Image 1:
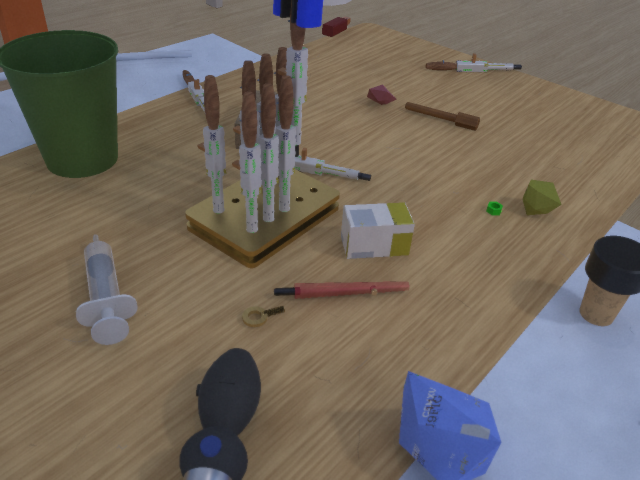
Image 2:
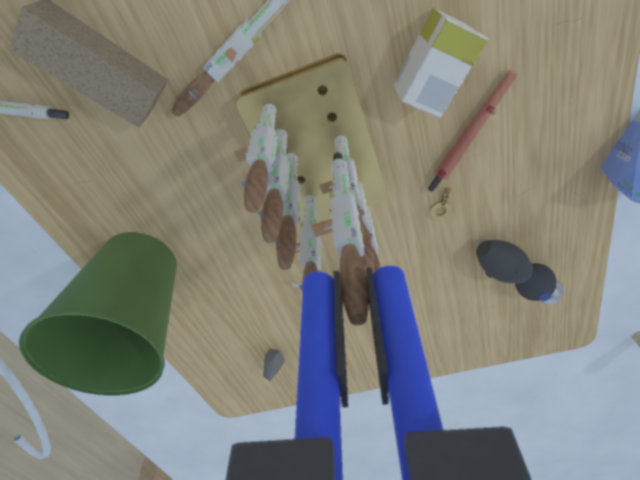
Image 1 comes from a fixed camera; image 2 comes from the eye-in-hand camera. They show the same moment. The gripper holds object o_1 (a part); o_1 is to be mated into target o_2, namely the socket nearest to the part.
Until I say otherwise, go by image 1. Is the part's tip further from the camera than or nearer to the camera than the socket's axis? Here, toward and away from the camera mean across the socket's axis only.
nearer
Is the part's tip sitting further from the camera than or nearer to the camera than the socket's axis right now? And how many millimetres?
3.3 mm nearer
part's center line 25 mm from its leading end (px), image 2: (341, 184)
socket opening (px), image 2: (332, 117)
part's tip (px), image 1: (295, 155)
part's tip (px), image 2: (337, 156)
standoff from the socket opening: 35.0 mm
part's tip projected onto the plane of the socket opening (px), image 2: (333, 125)
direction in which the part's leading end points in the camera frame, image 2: [-0.03, -0.63, 0.78]
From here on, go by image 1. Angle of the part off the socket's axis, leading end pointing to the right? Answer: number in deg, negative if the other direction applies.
0
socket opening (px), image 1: (299, 199)
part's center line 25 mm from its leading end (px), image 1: (295, 118)
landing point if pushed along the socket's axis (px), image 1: (293, 201)
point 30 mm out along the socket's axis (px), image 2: (335, 142)
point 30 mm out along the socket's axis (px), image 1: (300, 159)
